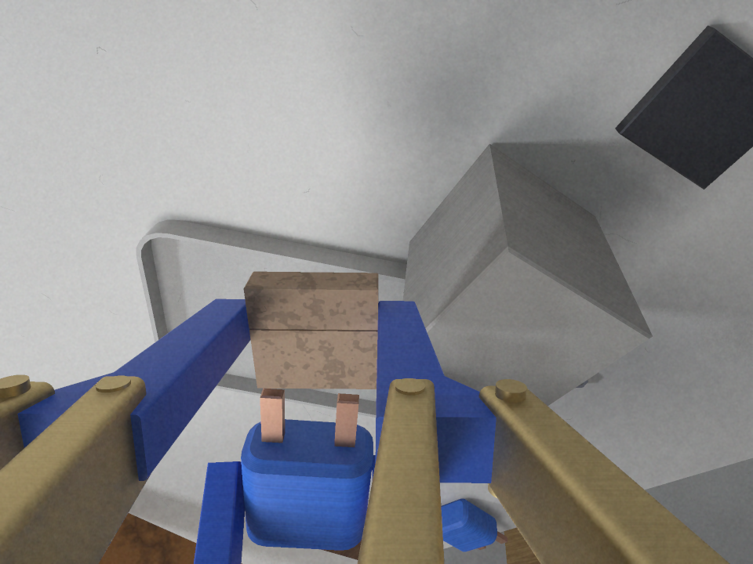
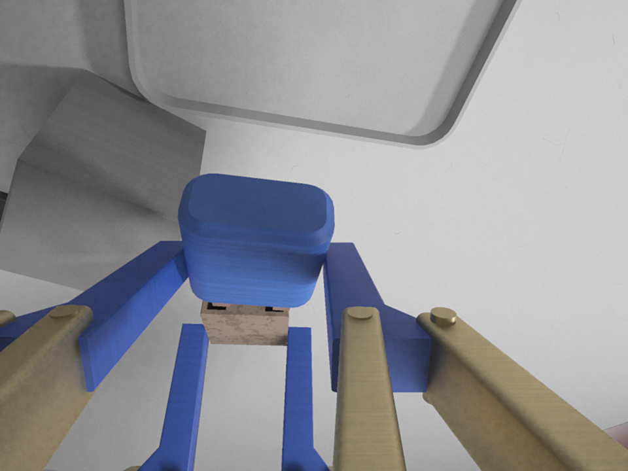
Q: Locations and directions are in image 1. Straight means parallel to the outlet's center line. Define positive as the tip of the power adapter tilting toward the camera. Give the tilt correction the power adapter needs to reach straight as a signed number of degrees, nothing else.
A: -2
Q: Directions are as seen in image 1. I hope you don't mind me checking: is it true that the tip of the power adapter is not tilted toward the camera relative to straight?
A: No
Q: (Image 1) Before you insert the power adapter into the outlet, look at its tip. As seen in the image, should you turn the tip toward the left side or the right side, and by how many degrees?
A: The left side, 4 degrees
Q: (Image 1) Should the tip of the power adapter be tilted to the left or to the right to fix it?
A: The tip should be tilted to the left.
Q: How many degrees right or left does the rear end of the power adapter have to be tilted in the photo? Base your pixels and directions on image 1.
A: 4° right.
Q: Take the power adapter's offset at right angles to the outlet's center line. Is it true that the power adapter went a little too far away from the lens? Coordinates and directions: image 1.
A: No
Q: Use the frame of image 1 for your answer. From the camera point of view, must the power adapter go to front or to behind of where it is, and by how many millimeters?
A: To behind, 1.2 mm
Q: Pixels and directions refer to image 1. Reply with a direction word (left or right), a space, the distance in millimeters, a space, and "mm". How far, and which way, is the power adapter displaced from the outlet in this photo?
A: left 2.9 mm
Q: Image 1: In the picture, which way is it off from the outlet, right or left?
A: left
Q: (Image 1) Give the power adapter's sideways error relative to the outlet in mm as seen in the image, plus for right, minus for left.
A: -2.9 mm
